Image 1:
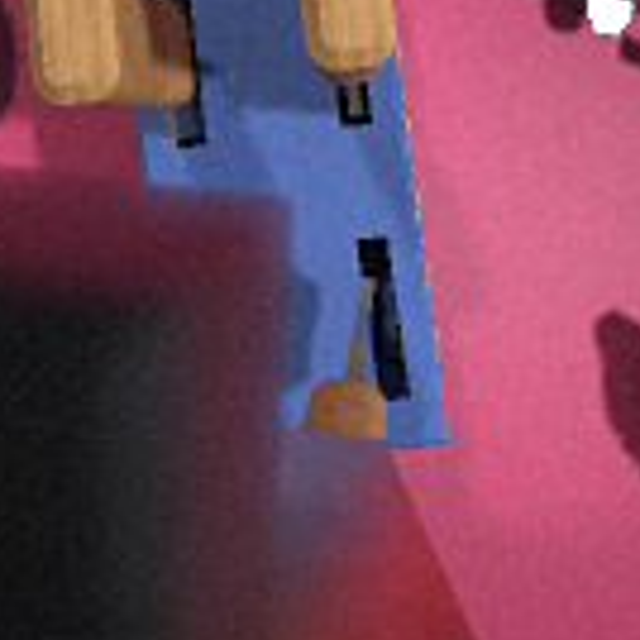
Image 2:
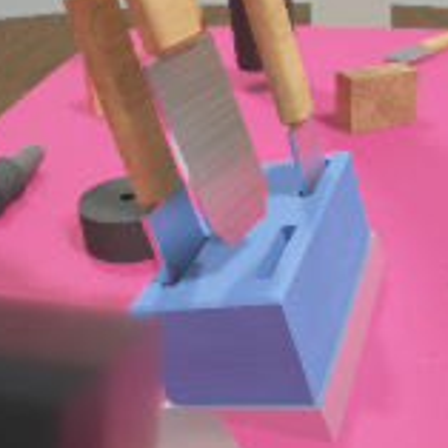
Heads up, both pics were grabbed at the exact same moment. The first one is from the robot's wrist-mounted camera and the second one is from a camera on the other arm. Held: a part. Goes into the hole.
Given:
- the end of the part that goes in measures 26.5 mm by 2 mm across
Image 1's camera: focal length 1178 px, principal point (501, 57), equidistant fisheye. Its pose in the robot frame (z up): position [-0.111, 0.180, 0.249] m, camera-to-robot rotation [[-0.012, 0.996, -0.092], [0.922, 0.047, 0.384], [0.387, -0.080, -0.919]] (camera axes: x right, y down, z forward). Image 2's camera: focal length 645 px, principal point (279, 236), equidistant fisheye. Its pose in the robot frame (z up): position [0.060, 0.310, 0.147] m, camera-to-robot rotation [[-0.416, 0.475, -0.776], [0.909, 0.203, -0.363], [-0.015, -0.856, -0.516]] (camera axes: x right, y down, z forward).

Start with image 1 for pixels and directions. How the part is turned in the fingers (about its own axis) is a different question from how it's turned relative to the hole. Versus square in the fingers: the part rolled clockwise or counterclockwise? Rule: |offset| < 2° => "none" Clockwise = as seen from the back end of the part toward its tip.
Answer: clockwise

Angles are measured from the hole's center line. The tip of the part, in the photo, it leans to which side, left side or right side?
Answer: right

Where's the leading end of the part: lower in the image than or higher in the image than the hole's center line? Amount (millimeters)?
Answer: lower, 2.8 mm

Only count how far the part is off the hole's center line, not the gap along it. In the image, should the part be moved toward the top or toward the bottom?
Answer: Top

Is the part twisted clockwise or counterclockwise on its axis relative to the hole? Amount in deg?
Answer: clockwise, 18°

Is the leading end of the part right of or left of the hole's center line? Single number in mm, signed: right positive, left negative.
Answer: -4.7

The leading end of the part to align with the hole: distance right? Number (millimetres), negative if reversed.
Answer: 4.7
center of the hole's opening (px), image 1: (383, 319)
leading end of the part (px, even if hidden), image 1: (357, 344)
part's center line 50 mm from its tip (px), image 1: (344, 425)
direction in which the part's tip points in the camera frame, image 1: [-0.08, 0.03, 1.00]
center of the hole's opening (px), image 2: (275, 250)
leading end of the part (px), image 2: (248, 230)
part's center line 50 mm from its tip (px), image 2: (184, 66)
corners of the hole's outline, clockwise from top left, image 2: (280, 226), (297, 224), (270, 278), (250, 280)
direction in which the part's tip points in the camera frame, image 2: [0.32, 0.85, 0.43]
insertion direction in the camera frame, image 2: [0.27, 0.86, 0.43]
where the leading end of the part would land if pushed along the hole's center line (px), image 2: (257, 256)
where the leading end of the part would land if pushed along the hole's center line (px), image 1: (357, 335)

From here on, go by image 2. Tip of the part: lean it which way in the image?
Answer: Left

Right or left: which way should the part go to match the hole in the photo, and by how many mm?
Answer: Right, 5.5 mm

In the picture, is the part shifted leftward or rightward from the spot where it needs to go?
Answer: It's shifted leftward.
